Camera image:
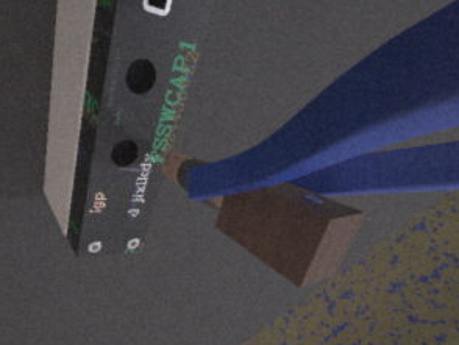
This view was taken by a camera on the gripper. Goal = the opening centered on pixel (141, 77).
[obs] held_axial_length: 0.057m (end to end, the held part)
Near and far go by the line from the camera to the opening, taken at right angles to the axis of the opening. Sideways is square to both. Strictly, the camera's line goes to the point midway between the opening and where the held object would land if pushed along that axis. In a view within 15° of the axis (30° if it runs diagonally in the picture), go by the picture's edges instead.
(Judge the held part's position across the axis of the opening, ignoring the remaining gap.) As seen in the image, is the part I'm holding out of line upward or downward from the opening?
downward
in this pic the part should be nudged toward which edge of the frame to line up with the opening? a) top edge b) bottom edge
a
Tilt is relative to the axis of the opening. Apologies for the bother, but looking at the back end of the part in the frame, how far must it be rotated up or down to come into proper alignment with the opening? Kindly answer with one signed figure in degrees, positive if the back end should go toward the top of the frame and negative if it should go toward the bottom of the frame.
-11°
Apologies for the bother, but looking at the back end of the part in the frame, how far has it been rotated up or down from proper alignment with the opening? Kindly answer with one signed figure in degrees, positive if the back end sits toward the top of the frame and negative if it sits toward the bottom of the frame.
+11°
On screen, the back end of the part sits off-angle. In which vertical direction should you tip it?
Down
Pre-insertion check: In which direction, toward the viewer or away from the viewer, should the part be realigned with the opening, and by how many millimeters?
Toward the viewer, 21.4 mm
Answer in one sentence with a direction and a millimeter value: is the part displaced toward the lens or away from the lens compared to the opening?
It is displaced 21.4 mm away from the lens.
